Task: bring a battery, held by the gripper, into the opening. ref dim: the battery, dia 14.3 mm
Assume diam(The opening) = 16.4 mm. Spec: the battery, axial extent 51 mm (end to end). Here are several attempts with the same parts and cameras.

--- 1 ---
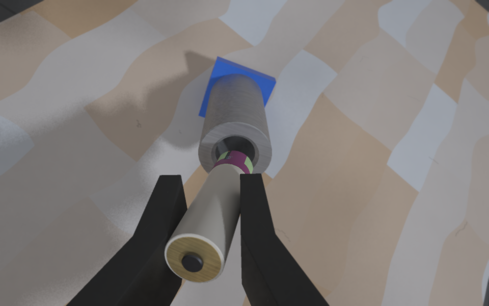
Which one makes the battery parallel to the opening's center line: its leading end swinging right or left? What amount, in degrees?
left, 10.3 degrees
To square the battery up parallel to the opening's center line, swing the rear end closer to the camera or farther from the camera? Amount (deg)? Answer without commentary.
farther, 10.5 degrees
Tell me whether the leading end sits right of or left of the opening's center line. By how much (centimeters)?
0.0 cm
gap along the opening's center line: 0.8 cm

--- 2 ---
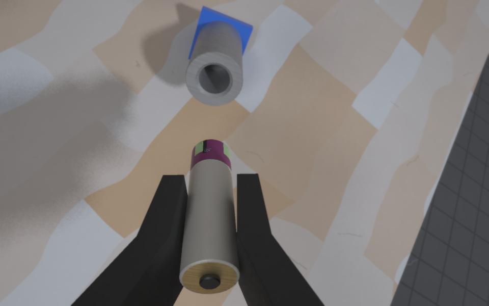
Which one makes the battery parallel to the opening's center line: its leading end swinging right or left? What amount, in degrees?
right, 3.4 degrees
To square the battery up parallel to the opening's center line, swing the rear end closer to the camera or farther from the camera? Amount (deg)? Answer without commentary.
farther, 3.2 degrees
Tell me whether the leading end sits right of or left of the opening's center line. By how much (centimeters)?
right, 0.3 cm
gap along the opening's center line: 5.7 cm

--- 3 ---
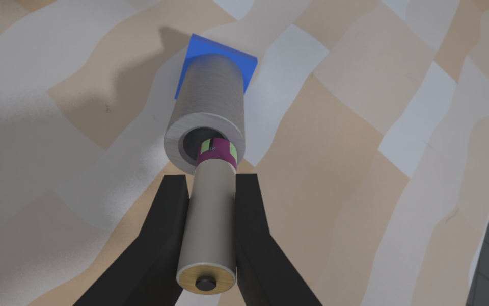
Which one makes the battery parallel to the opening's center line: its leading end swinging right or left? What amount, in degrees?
left, 0.1 degrees
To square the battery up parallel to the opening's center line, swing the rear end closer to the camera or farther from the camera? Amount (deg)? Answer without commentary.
farther, 0.8 degrees
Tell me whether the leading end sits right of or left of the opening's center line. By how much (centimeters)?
right, 0.5 cm
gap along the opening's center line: 0.0 cm

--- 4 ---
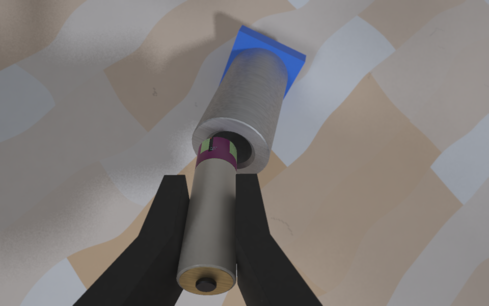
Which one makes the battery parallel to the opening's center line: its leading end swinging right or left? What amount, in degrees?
right, 11.4 degrees
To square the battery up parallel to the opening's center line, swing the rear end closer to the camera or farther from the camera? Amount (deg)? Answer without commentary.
farther, 9.3 degrees
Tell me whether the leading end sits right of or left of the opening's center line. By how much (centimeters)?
left, 0.4 cm
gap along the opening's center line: 0.2 cm

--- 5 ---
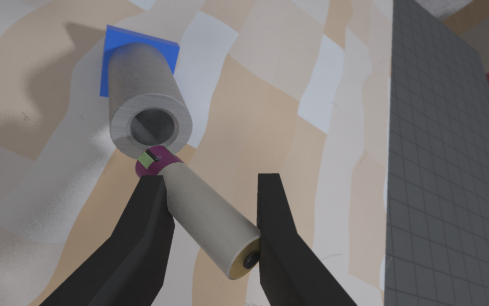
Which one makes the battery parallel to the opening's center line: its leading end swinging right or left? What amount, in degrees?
right, 21.4 degrees
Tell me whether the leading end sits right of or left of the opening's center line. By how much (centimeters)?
left, 0.2 cm
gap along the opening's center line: 1.3 cm

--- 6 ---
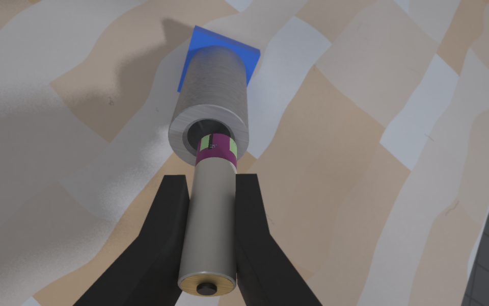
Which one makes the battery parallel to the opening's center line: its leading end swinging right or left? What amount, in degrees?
right, 0.6 degrees
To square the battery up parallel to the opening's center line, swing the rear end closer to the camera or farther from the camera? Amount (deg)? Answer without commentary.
closer, 3.9 degrees
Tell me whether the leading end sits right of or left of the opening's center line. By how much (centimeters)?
right, 0.3 cm
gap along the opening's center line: 0.3 cm

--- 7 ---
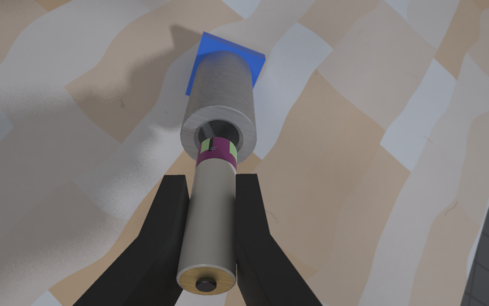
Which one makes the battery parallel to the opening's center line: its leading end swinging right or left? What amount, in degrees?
0.0 degrees
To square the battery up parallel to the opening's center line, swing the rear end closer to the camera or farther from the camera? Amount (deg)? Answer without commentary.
0.0 degrees
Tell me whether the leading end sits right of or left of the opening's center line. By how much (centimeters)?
0.0 cm
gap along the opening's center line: 0.8 cm

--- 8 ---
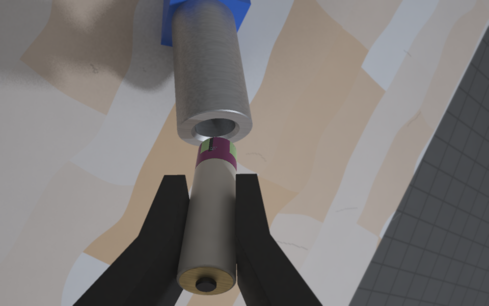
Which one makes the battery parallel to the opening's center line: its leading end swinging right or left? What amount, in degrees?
left, 7.0 degrees
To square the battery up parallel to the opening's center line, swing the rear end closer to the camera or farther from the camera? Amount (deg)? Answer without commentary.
farther, 27.8 degrees
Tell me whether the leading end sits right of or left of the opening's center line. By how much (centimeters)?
0.0 cm
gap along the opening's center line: 1.1 cm
